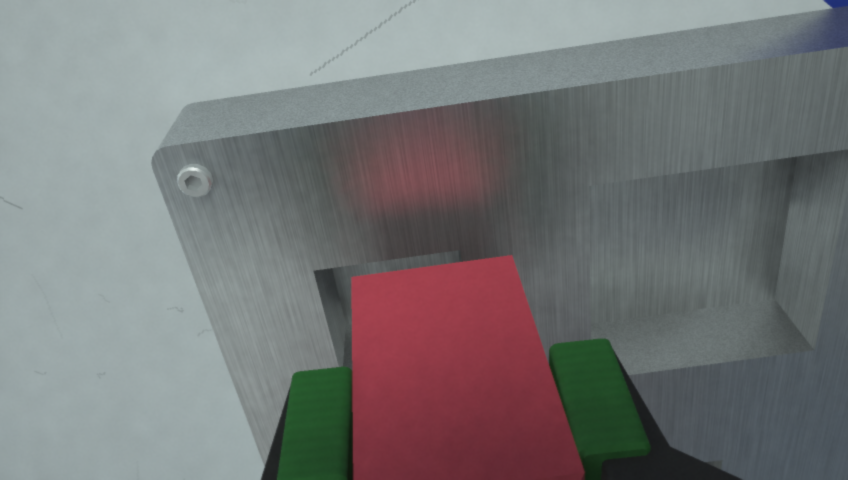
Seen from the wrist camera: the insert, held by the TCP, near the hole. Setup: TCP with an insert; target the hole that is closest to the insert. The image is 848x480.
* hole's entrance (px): (397, 318)
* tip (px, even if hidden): (438, 321)
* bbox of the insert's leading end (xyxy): [361, 258, 507, 379]
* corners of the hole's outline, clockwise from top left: (313, 270), (460, 250), (474, 361), (342, 379)
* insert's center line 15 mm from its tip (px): (450, 395)
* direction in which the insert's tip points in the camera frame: [-0.09, -0.56, 0.83]
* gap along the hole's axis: 8.4 mm
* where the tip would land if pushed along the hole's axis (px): (434, 288)
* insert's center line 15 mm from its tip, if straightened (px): (445, 393)
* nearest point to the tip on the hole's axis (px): (398, 352)
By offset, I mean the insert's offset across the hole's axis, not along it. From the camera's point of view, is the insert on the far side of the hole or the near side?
The near side
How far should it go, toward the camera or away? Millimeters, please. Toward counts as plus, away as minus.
-5.4 mm
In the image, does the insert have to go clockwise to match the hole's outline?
No.
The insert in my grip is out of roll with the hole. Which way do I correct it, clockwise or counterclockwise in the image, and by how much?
Counterclockwise, by 2°.
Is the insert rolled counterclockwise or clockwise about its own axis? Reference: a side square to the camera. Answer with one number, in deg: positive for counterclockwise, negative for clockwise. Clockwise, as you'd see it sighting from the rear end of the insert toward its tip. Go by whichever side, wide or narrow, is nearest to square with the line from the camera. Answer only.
-2
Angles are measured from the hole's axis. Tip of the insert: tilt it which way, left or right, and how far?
2° to the right
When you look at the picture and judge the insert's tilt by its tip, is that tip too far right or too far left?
The tip is too far left.
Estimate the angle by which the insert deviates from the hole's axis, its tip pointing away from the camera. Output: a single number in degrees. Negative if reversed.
-2
